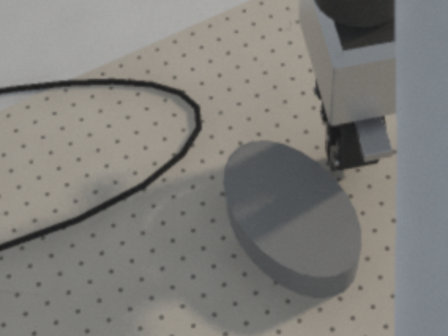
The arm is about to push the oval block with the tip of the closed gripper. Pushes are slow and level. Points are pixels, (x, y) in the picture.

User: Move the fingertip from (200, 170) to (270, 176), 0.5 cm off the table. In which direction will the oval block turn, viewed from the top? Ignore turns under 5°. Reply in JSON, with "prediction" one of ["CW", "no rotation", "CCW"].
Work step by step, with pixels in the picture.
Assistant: In the picture, it goes mostly right.
The center of mass is at (291, 217). Projected to the push's height, it's at (291, 225).
The push's line passes above the center of mass.
Pushing right, above the center of mass, turns it clockwise.
Answer: {"prediction": "CW"}
